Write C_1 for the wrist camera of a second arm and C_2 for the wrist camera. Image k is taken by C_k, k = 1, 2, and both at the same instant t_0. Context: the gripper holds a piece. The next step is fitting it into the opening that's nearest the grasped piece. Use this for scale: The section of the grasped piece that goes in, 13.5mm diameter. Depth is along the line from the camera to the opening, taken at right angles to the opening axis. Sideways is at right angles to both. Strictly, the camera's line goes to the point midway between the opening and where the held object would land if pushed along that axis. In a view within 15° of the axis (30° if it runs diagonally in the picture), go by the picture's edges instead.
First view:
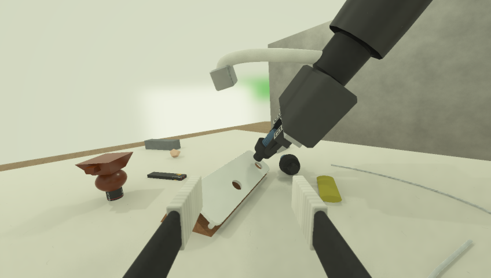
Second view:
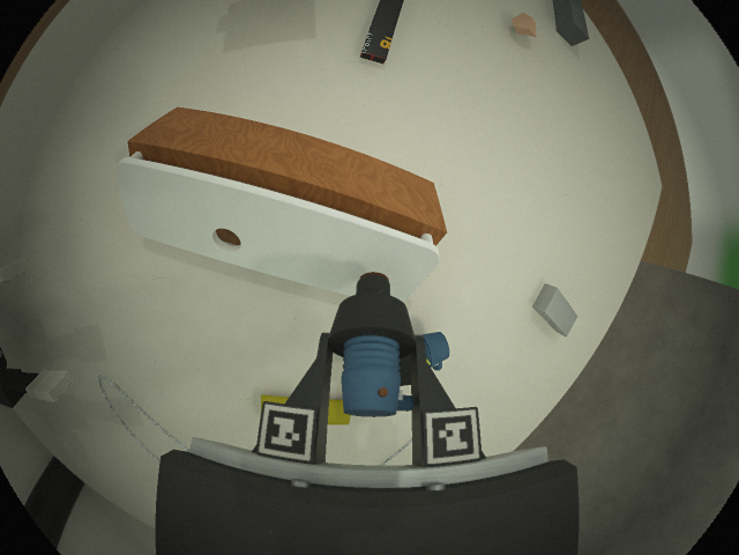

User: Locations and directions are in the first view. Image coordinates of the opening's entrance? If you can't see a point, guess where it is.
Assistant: (258, 165)
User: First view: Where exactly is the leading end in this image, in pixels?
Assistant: (256, 158)
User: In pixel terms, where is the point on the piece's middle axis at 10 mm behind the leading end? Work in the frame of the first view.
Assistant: (260, 153)
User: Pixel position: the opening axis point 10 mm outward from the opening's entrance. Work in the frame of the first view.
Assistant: (262, 160)
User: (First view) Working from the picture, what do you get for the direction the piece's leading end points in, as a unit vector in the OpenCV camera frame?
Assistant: [-0.54, 0.73, 0.42]
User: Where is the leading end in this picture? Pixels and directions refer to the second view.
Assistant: (373, 284)
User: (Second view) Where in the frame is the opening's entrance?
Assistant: (373, 281)
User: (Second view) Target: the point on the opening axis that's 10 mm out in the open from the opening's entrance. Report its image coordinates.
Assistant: (373, 300)
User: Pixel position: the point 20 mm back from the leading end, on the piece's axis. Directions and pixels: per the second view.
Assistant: (372, 329)
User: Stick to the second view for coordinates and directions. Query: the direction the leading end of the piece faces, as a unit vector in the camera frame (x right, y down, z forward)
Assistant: [0.02, -0.78, 0.63]
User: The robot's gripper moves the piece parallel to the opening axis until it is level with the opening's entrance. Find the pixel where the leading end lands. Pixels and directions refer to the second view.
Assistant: (373, 268)
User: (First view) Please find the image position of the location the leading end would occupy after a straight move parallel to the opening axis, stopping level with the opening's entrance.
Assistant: (253, 162)
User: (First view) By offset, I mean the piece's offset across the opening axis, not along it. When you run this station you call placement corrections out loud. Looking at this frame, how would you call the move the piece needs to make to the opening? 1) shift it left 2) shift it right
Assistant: 2
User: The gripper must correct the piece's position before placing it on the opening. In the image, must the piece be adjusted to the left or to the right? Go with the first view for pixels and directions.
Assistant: To the right
